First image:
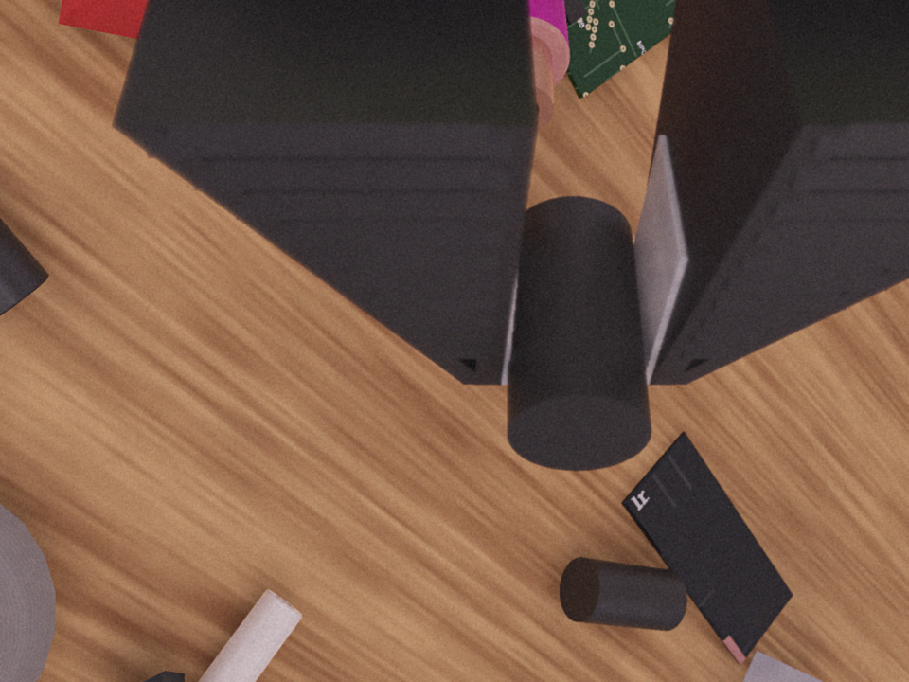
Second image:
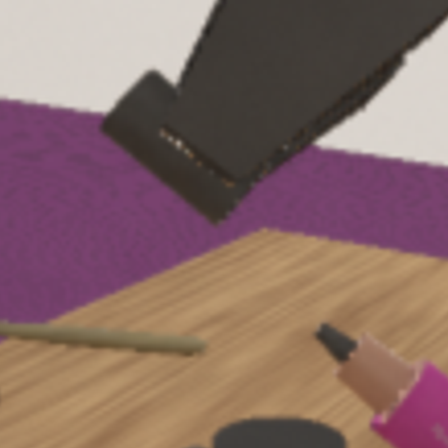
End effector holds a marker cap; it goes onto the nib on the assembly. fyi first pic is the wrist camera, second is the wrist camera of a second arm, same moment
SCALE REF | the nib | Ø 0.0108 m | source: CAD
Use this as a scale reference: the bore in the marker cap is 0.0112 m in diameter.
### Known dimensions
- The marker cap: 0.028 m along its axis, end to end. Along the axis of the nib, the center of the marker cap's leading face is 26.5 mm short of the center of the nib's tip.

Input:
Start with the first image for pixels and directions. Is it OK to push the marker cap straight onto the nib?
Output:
No. Move the marker cap 5.2 mm left and 8.6 mm away from the camera. Then guide it straight on.
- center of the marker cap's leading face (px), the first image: [569, 238]
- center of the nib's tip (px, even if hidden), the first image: [523, 145]
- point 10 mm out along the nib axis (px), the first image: [526, 194]
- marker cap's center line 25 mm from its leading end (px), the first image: [577, 408]
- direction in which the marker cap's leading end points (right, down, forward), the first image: [0.04, -0.80, 0.60]
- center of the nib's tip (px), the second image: [318, 328]
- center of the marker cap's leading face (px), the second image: [244, 196]
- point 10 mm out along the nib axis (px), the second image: [277, 295]
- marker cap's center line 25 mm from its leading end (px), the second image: [140, 110]
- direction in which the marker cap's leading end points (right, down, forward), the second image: [0.76, 0.64, 0.04]
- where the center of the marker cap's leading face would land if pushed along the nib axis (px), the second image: [353, 285]
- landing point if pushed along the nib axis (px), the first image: [556, 96]
